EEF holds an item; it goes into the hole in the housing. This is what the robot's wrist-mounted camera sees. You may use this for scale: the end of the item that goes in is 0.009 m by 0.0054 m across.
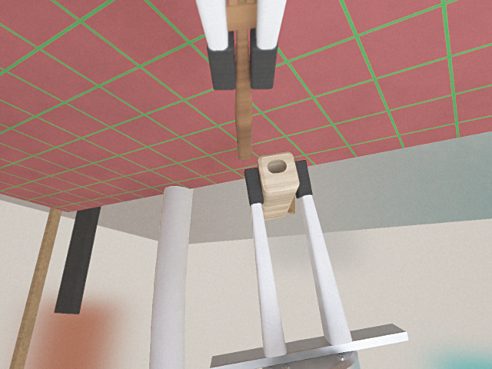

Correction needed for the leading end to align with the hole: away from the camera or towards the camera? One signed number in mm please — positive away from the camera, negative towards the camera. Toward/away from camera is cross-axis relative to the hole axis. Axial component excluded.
-3
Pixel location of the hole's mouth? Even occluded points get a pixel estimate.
[277, 166]
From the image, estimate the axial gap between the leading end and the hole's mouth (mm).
2 mm
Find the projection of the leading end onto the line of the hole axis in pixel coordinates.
[277, 165]
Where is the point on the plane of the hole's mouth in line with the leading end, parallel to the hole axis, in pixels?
[244, 159]
